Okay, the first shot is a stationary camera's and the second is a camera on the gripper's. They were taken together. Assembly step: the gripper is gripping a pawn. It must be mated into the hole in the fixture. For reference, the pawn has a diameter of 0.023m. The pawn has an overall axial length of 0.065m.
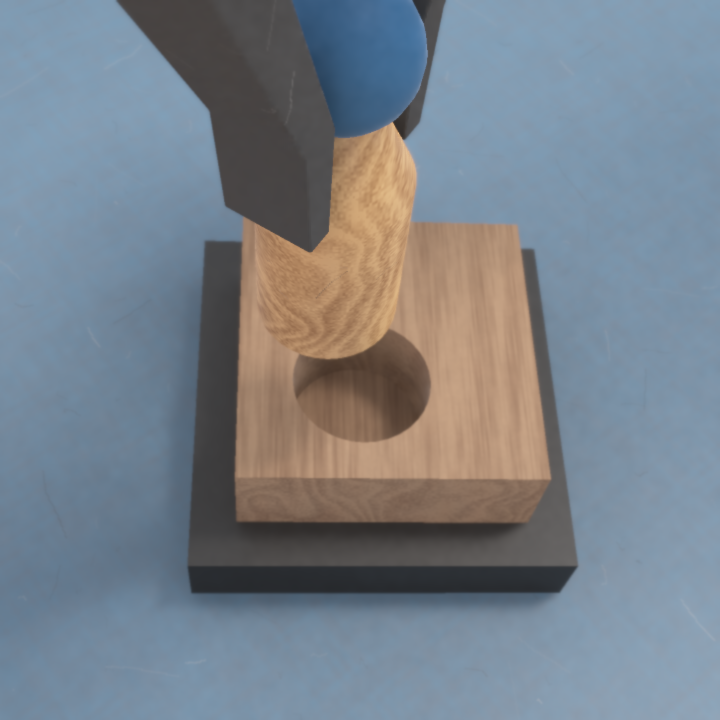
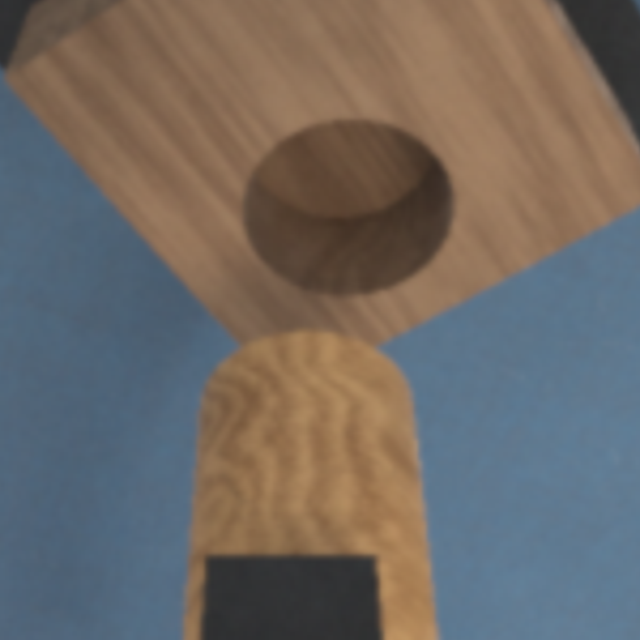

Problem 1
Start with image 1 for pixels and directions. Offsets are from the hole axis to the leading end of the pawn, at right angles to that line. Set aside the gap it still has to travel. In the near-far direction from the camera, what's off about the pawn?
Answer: It's too near the camera.

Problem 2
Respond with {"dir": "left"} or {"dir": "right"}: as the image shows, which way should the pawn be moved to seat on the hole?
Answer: {"dir": "right"}

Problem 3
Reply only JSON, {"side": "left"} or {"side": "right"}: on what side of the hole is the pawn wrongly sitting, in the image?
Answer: {"side": "left"}

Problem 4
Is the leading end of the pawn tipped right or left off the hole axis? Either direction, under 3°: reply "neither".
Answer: neither

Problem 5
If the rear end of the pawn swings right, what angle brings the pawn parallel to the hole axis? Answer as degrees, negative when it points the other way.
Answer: 1
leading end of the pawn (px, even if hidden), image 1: (326, 300)
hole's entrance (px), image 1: (362, 380)
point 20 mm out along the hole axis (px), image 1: (371, 322)
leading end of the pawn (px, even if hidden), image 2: (306, 410)
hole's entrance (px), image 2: (348, 211)
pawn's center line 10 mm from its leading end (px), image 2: (307, 476)
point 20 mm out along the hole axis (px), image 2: (358, 311)
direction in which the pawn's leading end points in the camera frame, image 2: [-0.01, -0.54, 0.84]
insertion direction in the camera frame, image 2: [-0.02, -0.53, 0.85]
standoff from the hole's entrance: 0.0292 m
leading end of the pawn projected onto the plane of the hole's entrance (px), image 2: (300, 253)
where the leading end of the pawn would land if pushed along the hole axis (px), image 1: (318, 388)

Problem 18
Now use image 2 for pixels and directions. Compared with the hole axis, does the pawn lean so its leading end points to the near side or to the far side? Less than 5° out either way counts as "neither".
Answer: neither

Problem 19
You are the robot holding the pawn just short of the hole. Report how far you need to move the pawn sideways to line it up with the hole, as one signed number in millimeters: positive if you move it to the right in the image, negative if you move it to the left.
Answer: +6.3 mm

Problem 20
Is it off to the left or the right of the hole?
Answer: left
